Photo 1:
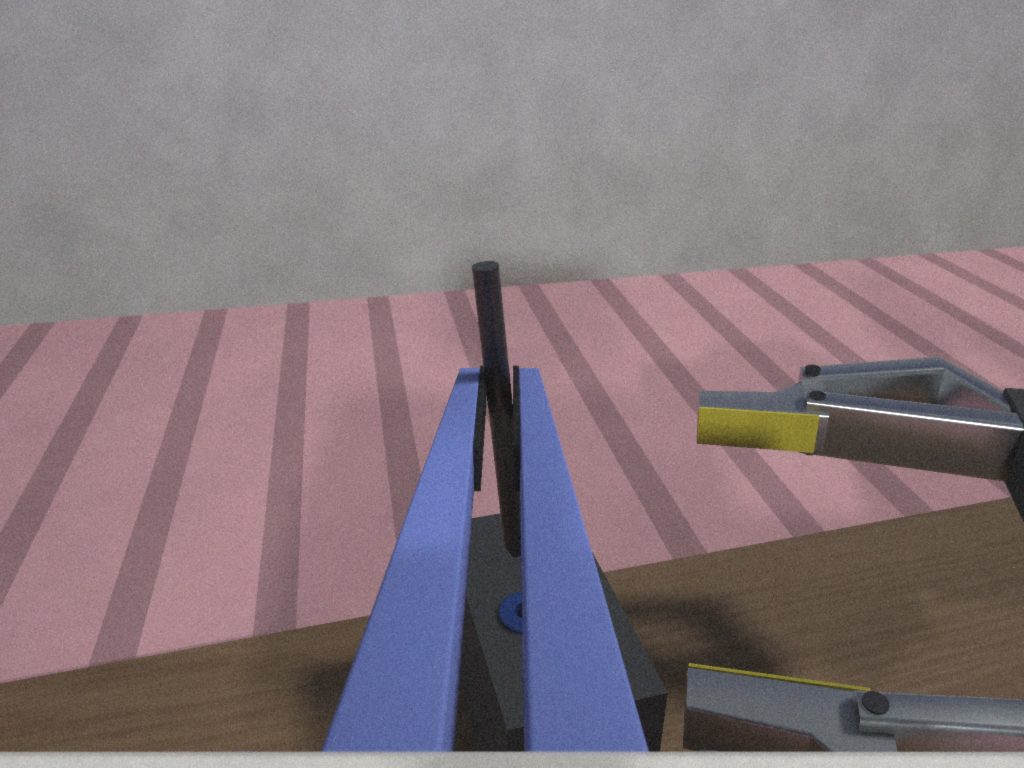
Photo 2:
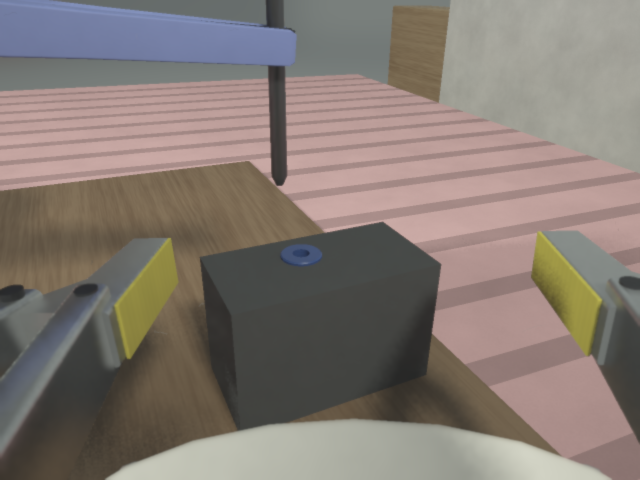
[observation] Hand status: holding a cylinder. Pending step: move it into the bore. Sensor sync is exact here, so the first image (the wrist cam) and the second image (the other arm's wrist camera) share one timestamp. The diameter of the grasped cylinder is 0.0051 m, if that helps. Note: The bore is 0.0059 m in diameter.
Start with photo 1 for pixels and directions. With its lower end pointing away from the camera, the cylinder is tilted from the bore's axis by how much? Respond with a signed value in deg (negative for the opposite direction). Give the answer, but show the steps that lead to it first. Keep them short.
Lower end at (516, 554)
50 mm back along its center line: (495, 360)
If it were straight, that would be at (517, 360)
The difference has a component of 0.6 px away from the camera
At about 2.31 px/mm, that's 0.6 / 2.31 = 0.3 mm
Its rear end leans asin(0.3 / 50) = 0° that way
Answer: 0
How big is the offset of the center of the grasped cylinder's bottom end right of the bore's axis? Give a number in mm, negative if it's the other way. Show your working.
Lower end at (516, 554), bore at (526, 610)
Gap along the axis ≈ 23.9 mm
Pushed straight in, it lands at (516, 629)
Its miss has a component of 10.2 px left
Scale that way ≈ 4.05 px/mm
Offset = 10.2 / 4.05 = 2.5 mm
Answer: -2.5
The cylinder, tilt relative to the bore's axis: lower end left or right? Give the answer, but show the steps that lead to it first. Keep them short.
Lower end at (516, 554)
50 mm back along its center line: (495, 360)
If it were straight, that would be at (517, 360)
The difference has a component of 21.6 px left
At about 5.03 px/mm, that's 21.6 / 5.03 = 4.3 mm
Its rear end leans asin(4.3 / 50) = 5° that way, so its lower end points right
Answer: right
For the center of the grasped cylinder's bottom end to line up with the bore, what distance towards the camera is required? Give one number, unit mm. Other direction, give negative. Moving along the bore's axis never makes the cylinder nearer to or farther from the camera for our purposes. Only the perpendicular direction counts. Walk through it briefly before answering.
Photo 1: lower end at (516, 554), bore at (526, 610)
Photo 2: lower end at (279, 185), bore at (301, 253)
Let g be the gap along the axis, d the offset away from photo 1's camera, and s the offset to the right in photo 1
s ≈ -2.5 mm
In photo 1 it looks 12.3 mm out along the axis: 0.71 g + 0.71 d + 0.01 s = 12.3
In photo 2 it looks -6.8 mm across the axis (right is positive): 0.99 d + 0.12 s = -6.8
Solving: g = 23.9 mm, d = -6.6 mm
Answer: -6.6
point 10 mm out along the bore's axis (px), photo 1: (526, 580)
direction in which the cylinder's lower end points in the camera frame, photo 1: [0.09, 0.87, 0.48]
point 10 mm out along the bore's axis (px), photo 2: (301, 226)
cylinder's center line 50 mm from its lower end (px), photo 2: (275, 14)
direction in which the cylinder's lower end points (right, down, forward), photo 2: [-0.01, 0.93, 0.37]
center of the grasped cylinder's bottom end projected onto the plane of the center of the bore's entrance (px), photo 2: (281, 250)
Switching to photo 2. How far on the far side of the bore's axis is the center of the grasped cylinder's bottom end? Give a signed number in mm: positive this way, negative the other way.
1.8
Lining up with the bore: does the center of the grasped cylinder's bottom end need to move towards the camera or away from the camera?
towards
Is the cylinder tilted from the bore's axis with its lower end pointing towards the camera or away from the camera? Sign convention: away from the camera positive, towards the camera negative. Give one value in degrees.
-5
